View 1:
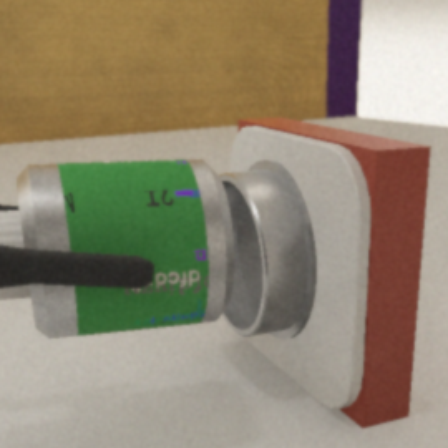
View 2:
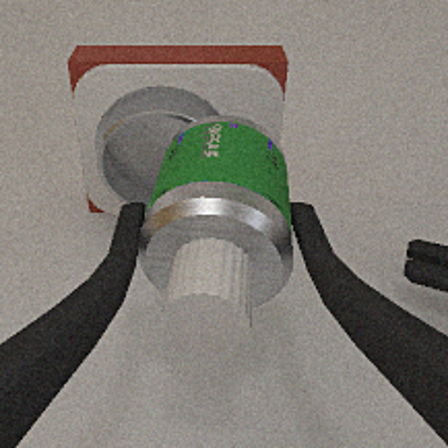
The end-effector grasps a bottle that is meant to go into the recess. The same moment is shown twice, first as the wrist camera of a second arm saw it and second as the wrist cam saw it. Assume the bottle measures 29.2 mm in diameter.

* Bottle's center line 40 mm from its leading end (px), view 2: [208, 299]
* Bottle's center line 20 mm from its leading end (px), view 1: [104, 249]
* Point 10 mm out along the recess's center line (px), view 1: [187, 262]
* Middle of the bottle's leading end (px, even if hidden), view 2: [225, 163]
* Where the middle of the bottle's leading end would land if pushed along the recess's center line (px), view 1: [264, 235]
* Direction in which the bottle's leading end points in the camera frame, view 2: [0.12, -0.48, 0.87]
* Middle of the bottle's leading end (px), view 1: [216, 241]
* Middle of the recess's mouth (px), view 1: [231, 256]
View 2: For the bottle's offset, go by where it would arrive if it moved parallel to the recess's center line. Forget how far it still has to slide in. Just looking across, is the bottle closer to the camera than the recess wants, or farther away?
closer
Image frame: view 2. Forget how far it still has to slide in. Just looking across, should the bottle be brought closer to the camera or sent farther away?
farther away
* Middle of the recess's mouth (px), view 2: [160, 166]
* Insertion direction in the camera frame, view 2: [0.00, -0.50, 0.86]
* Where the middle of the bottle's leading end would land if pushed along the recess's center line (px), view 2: [223, 141]
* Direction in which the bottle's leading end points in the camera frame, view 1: [0.94, -0.12, 0.31]
